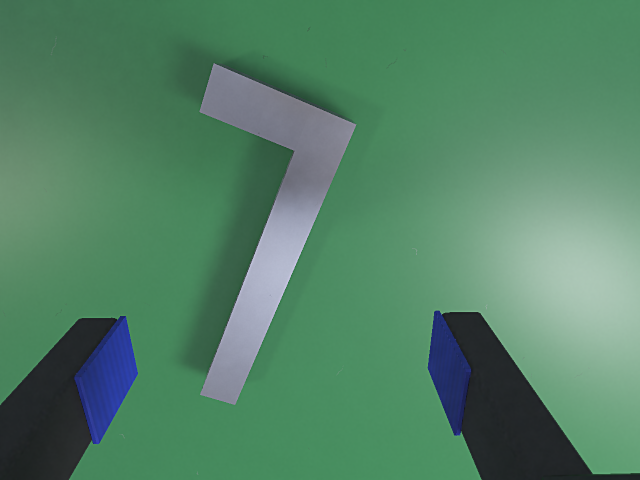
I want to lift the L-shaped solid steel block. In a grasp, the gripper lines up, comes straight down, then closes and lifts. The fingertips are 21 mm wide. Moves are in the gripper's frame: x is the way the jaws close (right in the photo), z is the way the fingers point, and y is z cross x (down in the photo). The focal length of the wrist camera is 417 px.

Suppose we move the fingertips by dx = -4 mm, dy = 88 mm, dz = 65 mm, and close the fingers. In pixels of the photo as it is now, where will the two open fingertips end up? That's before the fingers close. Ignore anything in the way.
(202, 407) and (372, 403)

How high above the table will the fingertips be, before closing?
10 mm

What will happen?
A finger catches its edge, and pushes it aside.

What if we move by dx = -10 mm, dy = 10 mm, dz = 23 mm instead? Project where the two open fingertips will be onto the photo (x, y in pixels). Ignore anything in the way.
(135, 328) and (384, 324)

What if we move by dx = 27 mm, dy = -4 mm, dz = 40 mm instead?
(242, 270) and (473, 267)

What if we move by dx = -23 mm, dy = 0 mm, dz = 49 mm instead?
(122, 272) and (342, 269)

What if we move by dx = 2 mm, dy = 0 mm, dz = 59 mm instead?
(191, 260) and (398, 257)

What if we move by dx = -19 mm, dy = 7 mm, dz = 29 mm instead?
(114, 313) and (357, 309)
